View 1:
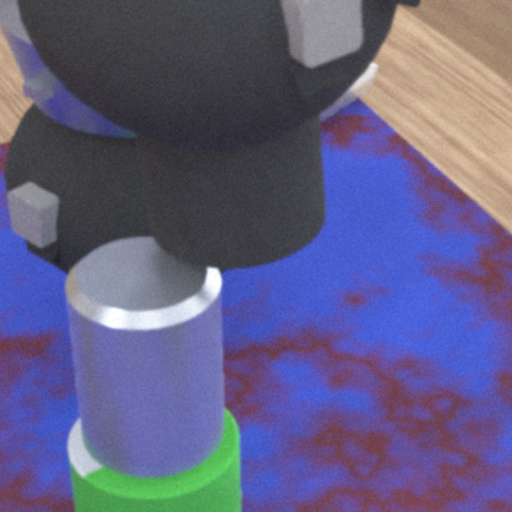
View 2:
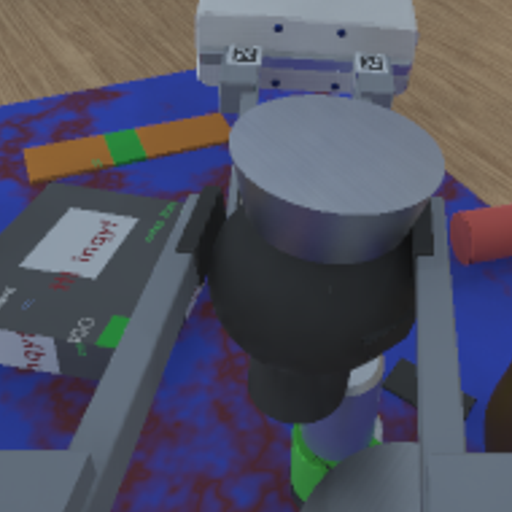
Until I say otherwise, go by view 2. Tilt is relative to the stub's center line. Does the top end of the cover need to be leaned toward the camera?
Yes
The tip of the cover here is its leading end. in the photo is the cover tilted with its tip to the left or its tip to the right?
left
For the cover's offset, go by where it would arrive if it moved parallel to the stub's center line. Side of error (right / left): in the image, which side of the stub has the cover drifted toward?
Left
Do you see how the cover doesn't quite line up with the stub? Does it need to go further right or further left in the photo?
It needs to go further right.
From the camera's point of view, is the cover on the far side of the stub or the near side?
The near side
